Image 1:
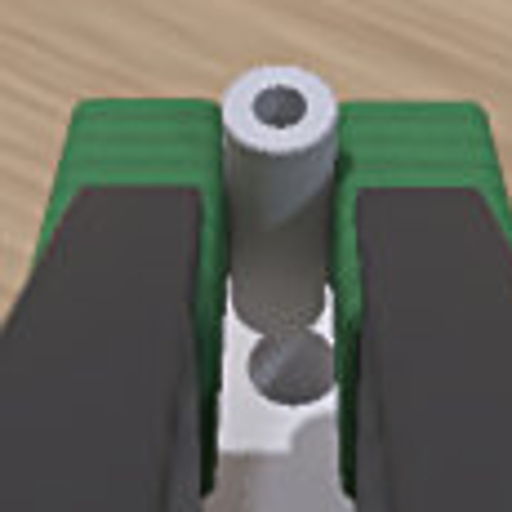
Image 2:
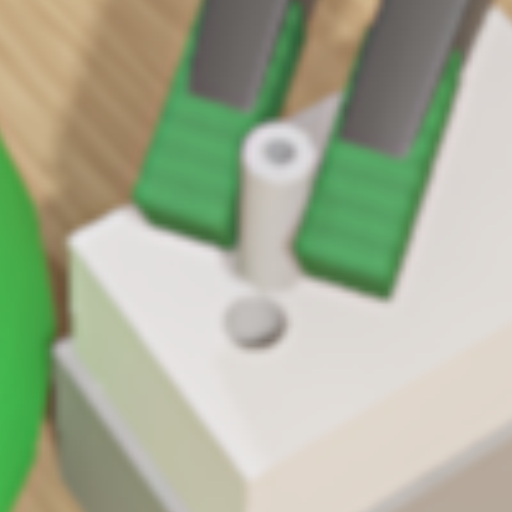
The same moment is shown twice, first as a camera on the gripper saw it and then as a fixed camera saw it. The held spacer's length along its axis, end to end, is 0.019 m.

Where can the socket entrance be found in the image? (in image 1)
(293,365)
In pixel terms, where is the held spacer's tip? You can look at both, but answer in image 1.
(278,295)
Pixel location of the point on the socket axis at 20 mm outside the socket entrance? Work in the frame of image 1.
(296,190)
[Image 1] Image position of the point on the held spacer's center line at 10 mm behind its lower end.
(279,204)
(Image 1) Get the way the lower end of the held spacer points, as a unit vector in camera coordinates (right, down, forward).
[-0.01, 0.60, 0.80]
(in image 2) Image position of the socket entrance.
(255,322)
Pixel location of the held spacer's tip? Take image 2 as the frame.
(271,266)
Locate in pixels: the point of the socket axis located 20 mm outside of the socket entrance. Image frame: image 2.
(261,210)
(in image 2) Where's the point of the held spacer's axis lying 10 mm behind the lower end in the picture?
(275,207)
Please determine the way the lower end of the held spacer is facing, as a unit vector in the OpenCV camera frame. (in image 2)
[-0.03, 0.67, 0.74]
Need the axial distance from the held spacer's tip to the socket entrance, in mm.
9.8
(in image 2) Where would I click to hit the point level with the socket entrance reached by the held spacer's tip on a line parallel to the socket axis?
(267,319)
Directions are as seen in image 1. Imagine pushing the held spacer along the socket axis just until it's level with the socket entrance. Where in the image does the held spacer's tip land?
(278,374)
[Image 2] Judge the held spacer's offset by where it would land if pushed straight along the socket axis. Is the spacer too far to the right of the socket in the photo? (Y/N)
Y
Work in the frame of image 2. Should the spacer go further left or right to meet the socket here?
left
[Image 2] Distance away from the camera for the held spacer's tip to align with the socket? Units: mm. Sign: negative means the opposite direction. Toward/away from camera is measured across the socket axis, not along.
-0.4
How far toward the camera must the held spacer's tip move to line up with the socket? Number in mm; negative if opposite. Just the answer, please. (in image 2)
+0.4
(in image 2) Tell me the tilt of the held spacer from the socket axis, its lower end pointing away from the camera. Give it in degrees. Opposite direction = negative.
-1
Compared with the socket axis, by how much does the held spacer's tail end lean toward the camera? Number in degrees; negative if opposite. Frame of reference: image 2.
-1
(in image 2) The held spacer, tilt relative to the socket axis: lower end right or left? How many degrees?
0°
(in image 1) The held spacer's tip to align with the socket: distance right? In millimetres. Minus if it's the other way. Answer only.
+1.1
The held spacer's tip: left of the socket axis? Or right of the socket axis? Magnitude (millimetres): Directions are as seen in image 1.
1.1 mm left
